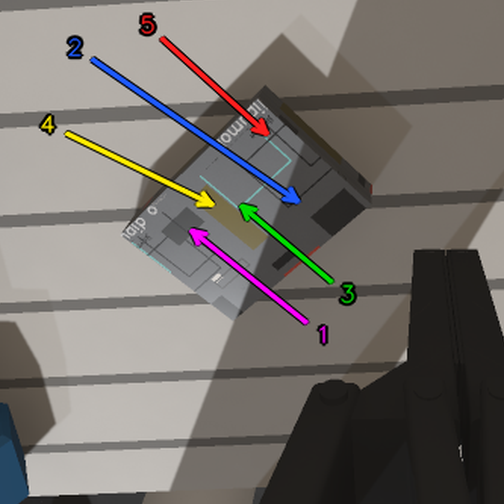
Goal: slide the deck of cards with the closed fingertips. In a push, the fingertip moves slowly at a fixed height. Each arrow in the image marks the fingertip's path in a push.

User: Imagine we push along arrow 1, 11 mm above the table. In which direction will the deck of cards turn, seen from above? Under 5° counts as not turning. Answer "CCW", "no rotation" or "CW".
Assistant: CW
